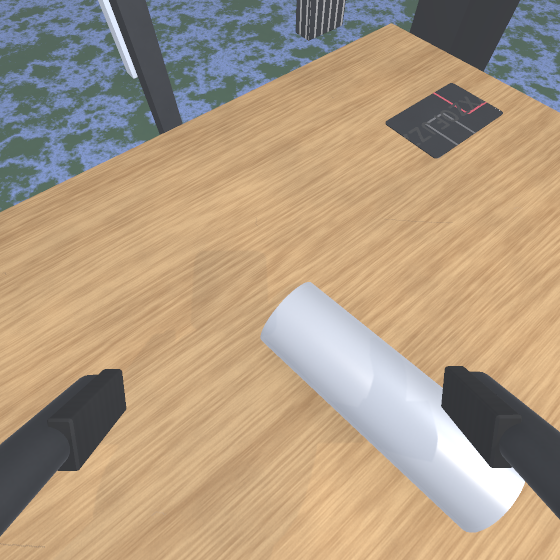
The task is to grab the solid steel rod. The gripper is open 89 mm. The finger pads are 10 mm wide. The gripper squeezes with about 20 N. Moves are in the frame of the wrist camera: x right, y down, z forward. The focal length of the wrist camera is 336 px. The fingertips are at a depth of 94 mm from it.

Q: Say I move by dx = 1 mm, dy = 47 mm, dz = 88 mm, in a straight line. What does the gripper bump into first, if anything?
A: The solid steel rod

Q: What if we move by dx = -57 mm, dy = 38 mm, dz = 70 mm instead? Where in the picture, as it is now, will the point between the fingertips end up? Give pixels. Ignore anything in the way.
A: [165, 418]

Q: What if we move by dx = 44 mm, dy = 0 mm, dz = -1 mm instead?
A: [440, 388]
